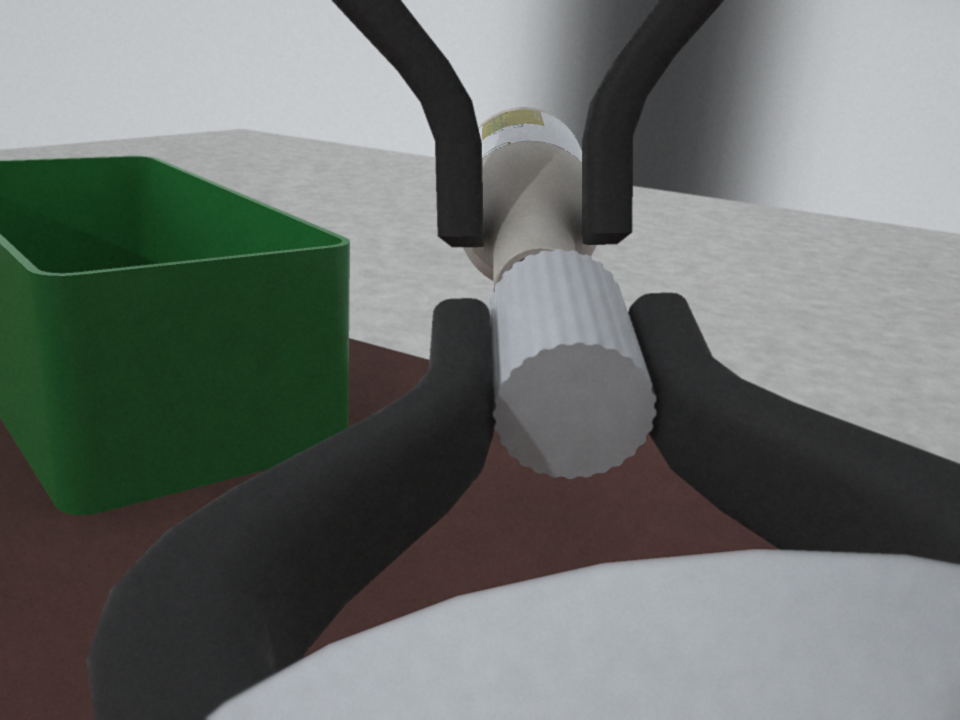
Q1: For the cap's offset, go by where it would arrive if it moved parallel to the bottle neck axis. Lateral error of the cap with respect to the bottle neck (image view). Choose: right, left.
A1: Right

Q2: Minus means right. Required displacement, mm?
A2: 2.0 mm

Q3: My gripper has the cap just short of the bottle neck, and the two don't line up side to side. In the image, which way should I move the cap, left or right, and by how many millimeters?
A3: Left, 2.0 mm

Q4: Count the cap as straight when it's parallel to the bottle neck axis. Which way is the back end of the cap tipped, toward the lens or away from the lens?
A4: Away from the lens

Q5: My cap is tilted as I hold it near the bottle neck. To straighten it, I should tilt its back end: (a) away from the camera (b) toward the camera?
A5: b

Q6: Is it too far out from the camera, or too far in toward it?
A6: Too far in toward the camera, 0.9 mm.
